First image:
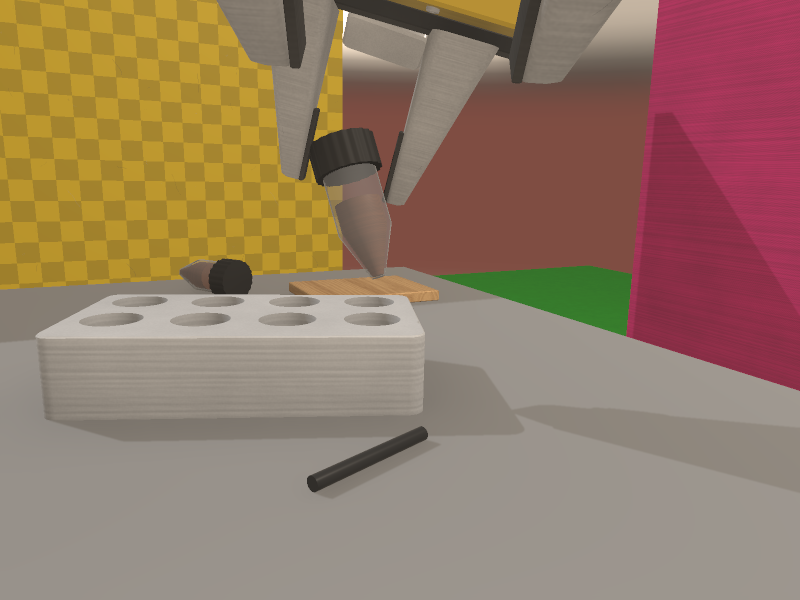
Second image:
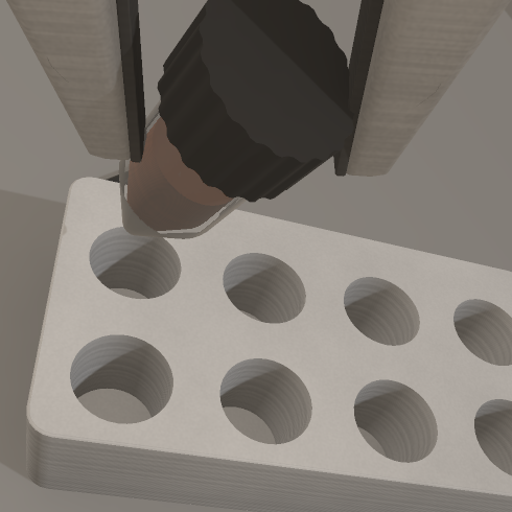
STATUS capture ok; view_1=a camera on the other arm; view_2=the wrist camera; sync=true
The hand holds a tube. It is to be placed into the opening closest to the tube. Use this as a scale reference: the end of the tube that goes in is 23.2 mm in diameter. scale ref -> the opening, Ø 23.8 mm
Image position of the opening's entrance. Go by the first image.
(372, 319)

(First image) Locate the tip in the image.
(378, 277)

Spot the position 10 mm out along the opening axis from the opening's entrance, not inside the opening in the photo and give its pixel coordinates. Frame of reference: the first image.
(372, 295)

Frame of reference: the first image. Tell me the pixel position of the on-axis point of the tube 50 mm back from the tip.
(346, 164)

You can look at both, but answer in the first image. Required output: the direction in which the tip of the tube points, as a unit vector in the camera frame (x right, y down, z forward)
[0.27, 0.96, -0.06]

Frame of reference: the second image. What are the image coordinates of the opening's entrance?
(136, 261)

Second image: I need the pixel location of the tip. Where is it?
(134, 223)

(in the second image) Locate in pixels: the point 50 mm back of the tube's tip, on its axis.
(248, 106)

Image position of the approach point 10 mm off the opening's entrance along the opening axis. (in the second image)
(142, 235)

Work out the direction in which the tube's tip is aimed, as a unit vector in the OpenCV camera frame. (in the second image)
[-0.51, 0.15, 0.85]

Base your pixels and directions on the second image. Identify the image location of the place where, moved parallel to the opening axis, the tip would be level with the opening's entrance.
(124, 270)

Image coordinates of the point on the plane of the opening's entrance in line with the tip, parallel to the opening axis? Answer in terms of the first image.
(378, 316)

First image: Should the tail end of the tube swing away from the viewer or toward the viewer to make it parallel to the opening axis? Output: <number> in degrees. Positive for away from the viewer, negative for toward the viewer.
-16

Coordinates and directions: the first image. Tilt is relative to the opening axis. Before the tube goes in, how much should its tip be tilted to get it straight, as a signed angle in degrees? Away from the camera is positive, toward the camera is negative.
+16°

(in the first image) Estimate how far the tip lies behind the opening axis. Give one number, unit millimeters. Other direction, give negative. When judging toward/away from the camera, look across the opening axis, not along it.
+4

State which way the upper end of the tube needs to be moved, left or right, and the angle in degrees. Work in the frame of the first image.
Right, 16 degrees

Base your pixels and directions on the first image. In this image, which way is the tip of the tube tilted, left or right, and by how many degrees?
Right, 16 degrees
